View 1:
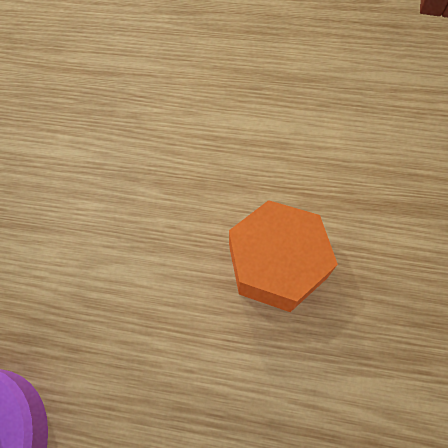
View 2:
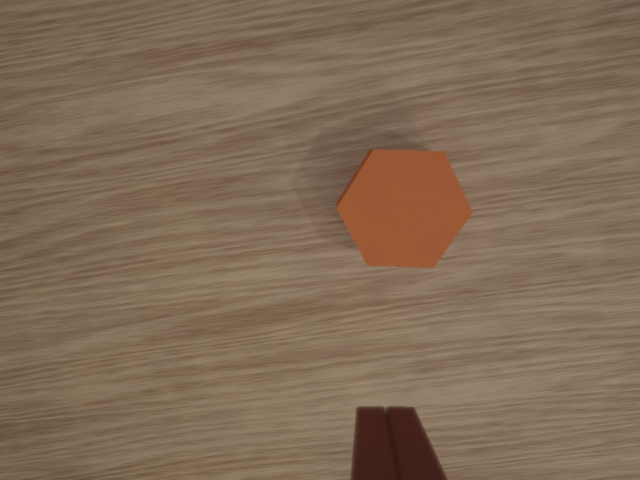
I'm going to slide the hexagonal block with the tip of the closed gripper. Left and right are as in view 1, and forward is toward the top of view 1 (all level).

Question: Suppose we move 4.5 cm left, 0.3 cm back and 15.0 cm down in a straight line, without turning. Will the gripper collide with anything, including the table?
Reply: Yes
